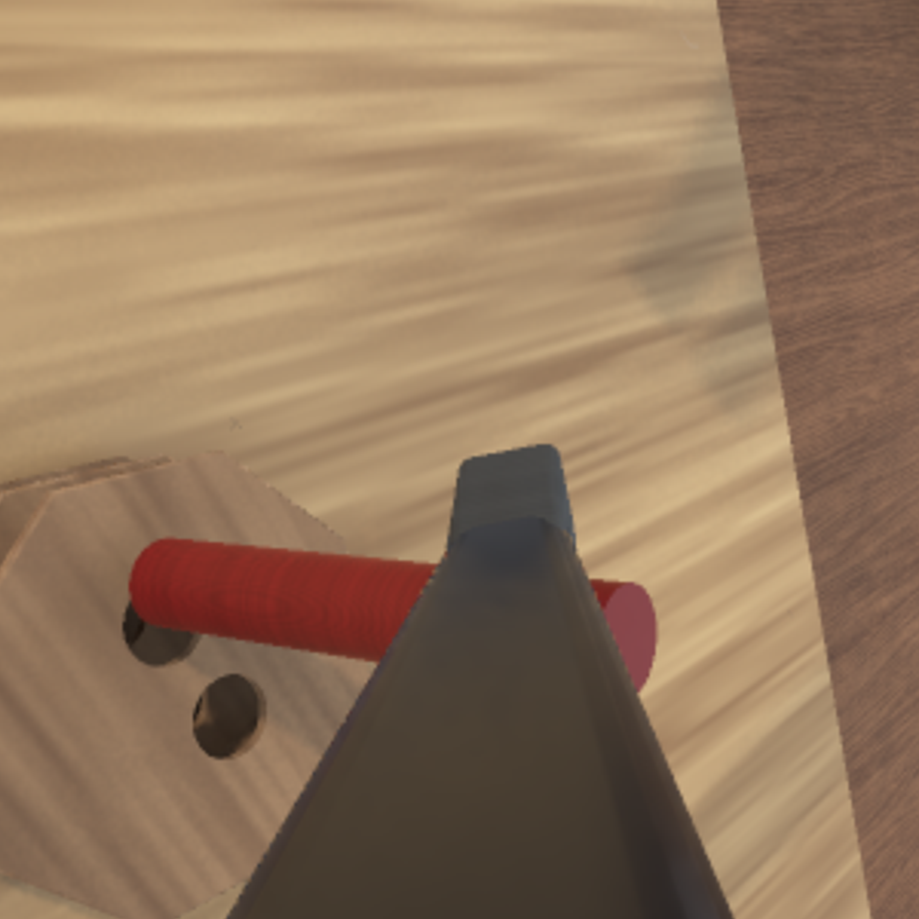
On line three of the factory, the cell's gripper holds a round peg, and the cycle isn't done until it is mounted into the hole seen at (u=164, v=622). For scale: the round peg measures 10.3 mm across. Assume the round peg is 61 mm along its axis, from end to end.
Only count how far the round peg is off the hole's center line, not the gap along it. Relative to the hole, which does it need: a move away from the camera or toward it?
away
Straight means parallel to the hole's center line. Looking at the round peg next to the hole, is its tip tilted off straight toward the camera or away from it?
Its tip is tilted off toward the camera.
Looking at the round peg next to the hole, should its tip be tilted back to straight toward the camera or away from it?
Its tip should be tilted back away from the camera.
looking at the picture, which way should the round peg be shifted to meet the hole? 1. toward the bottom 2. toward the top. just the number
1
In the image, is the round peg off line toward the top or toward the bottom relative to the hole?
Toward the top
